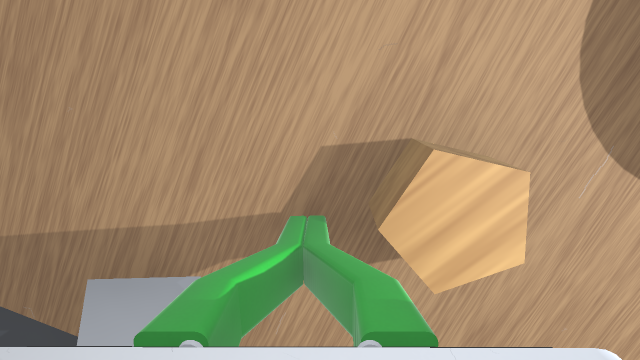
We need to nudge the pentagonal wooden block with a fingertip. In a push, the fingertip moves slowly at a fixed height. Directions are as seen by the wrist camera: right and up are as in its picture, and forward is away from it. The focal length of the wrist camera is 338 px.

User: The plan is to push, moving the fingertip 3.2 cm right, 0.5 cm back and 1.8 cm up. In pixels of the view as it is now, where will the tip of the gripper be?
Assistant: [384, 192]

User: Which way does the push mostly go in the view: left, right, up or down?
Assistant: right

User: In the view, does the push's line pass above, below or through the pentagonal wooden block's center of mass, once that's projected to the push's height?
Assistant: Above it

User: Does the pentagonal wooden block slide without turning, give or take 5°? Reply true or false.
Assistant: false

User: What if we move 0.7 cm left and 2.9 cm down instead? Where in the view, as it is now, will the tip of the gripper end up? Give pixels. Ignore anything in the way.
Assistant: [291, 300]

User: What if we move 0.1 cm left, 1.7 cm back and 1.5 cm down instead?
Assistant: [304, 279]
